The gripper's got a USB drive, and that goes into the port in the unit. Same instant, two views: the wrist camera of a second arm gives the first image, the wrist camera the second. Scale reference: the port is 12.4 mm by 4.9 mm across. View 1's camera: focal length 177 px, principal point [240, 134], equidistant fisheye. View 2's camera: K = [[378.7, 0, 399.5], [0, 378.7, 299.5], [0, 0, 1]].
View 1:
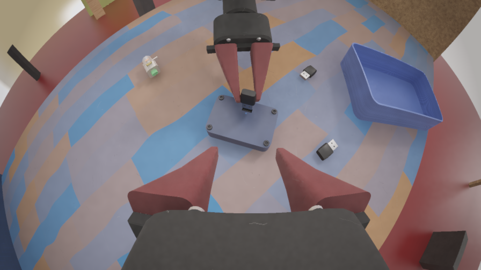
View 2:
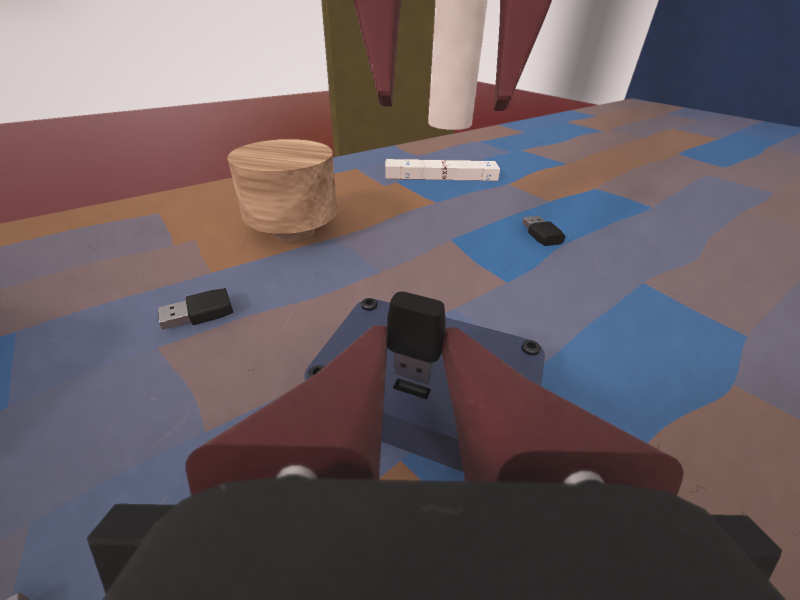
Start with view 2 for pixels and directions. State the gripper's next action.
It's lined up and straight, so guide it straight in.
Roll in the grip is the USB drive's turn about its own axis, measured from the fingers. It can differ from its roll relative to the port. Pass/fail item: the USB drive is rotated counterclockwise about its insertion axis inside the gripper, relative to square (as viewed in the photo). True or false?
False
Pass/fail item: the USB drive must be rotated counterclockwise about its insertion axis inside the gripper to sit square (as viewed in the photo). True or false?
True
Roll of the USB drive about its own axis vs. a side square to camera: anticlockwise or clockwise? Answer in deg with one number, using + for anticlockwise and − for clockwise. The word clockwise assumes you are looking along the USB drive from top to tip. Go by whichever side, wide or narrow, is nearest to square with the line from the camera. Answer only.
-17
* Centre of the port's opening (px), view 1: [247, 109]
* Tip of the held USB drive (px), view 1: [247, 107]
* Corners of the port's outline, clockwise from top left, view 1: [242, 106], [252, 109], [251, 112], [241, 110]
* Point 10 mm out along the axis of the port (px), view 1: [247, 105]
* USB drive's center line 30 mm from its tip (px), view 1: [248, 92]
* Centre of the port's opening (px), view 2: [411, 388]
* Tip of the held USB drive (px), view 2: [412, 374]
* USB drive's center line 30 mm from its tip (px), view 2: [417, 303]
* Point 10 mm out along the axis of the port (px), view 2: [413, 368]
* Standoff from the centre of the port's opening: 7 mm
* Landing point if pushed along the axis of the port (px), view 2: [412, 388]
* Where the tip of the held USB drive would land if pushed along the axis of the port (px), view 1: [247, 109]
